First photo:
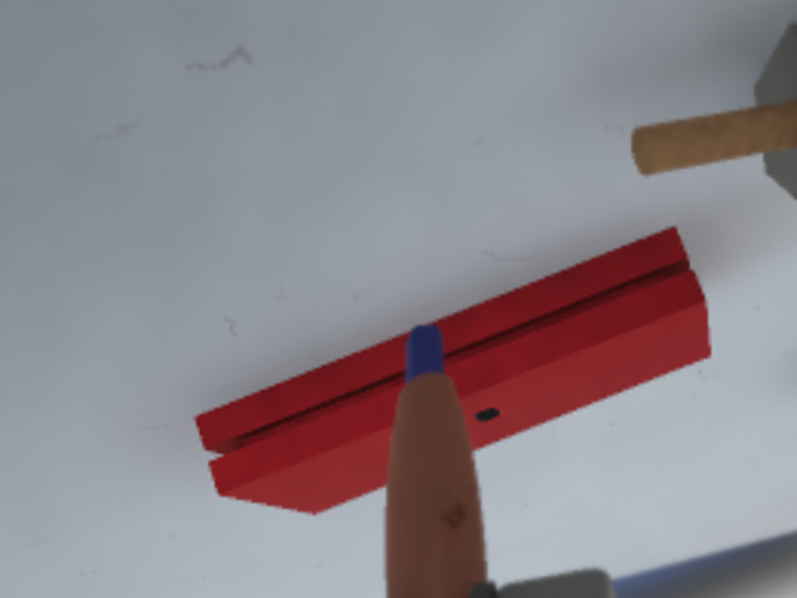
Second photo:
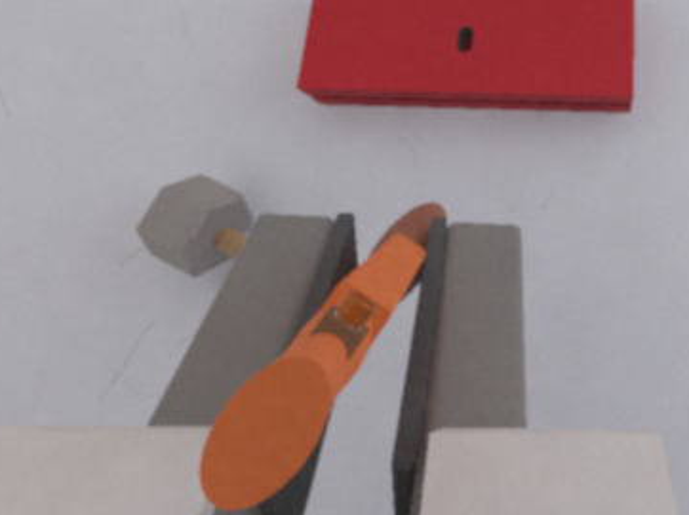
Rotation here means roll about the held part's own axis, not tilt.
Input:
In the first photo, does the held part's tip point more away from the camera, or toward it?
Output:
Away

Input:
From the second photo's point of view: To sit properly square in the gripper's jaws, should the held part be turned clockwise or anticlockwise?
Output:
Anticlockwise

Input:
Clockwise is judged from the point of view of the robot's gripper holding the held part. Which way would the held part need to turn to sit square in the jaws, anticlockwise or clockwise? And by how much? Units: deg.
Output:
Anticlockwise, 31°
